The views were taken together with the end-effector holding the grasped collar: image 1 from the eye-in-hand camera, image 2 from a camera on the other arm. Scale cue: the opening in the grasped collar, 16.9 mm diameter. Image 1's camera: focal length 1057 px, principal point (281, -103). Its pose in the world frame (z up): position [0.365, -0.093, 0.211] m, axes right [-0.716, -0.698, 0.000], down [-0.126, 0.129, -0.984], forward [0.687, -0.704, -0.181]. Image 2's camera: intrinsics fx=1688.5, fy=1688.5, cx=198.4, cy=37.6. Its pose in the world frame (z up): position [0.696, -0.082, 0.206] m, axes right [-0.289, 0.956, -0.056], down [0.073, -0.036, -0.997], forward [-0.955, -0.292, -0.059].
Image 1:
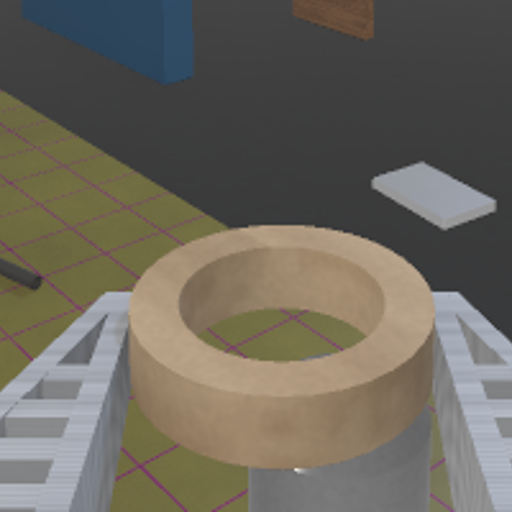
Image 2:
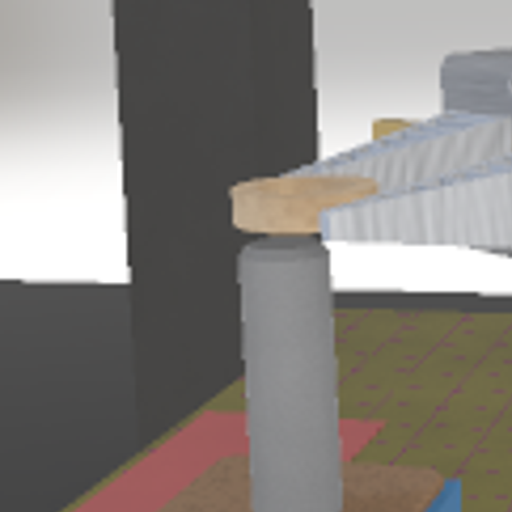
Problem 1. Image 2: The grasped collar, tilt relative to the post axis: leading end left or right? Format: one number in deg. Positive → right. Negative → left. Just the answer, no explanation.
0
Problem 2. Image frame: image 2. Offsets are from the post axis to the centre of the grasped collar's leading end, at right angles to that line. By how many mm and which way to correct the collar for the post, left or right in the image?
4.1 mm left
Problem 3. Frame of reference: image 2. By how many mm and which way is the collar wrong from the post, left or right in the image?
4.1 mm right
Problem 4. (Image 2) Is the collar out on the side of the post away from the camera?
No
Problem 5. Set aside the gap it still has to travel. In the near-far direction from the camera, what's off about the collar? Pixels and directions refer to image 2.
It's too near the camera.
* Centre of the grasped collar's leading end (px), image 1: (281, 365)
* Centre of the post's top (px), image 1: (339, 395)
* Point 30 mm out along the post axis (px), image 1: (343, 59)
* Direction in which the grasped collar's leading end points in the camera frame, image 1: [0.00, 0.98, 0.18]
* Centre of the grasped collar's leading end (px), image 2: (306, 221)
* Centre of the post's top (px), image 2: (283, 243)
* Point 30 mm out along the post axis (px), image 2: (274, 68)
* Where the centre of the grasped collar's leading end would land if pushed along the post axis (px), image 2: (307, 245)
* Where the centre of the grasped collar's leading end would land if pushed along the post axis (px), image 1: (281, 410)
